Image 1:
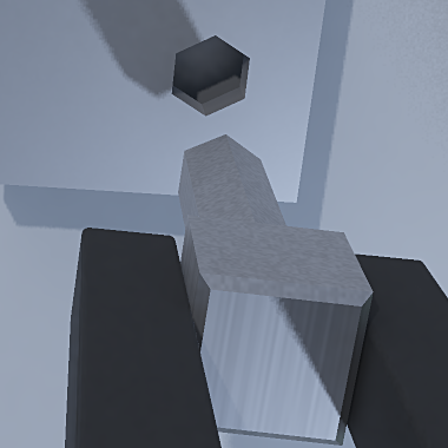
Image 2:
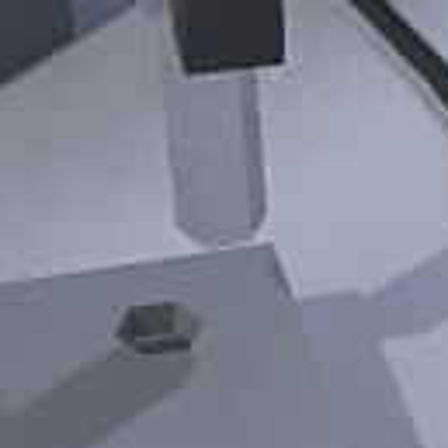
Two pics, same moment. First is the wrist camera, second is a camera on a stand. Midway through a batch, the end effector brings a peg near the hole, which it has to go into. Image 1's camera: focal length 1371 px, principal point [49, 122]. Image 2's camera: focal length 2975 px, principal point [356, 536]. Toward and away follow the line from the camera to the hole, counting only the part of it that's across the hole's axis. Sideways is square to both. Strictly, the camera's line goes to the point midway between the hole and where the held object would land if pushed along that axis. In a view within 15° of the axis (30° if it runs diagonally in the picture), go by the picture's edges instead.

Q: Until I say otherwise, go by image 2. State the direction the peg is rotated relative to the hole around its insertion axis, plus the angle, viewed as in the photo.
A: clockwise, 2.3°
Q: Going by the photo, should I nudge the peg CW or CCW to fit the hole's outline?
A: Nudge it 2.3° CCW.
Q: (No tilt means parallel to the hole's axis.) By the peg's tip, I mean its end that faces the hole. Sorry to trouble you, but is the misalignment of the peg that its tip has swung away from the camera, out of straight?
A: Yes
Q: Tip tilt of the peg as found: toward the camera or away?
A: As found, the tip is tilted 2.3° away from the camera.
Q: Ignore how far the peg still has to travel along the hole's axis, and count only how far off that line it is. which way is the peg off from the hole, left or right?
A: right
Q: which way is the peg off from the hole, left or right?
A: right
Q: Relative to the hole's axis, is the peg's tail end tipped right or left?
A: Left
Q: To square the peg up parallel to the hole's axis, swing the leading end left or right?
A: Left
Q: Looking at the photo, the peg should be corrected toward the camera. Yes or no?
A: Yes
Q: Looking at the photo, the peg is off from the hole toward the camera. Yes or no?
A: No
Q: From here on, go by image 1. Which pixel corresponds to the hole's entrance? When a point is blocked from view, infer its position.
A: [210, 76]
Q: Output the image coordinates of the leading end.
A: [218, 173]
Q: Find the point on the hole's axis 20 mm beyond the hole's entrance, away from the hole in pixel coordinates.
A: [231, 130]
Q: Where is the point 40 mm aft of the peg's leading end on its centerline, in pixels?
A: [259, 317]
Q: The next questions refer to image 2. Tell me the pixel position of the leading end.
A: [222, 225]
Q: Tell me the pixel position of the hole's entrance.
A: [159, 328]
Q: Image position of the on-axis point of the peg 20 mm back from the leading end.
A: [209, 83]
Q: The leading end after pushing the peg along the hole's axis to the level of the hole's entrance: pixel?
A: [226, 316]
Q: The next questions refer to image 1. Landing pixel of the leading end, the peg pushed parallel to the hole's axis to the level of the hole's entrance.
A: [205, 135]
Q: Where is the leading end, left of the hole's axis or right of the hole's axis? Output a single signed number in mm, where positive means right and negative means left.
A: -3.1
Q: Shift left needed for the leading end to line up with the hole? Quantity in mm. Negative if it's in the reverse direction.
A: -3.1
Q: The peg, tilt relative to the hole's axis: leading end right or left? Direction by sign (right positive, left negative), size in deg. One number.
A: 0.7
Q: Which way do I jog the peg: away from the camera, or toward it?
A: toward
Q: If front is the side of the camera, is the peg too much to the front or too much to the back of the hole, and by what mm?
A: Too much to the back, 7.5 mm.
